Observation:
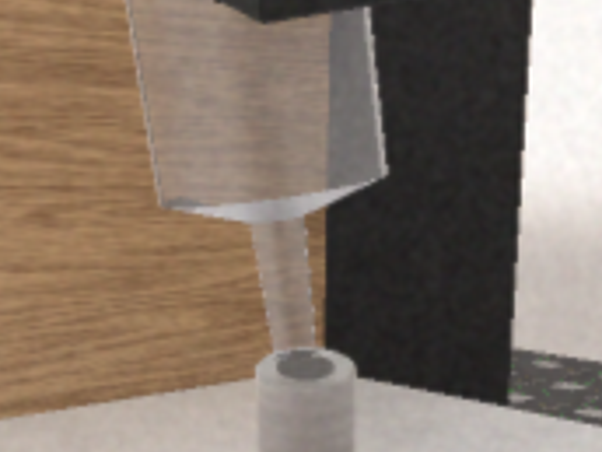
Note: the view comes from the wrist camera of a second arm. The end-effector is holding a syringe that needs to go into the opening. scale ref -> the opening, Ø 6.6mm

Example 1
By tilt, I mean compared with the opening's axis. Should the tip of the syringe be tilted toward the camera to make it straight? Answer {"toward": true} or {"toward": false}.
{"toward": false}

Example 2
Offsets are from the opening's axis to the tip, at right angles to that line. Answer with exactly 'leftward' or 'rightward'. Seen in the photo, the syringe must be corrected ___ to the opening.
rightward

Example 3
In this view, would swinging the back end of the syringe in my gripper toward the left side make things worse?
Yes
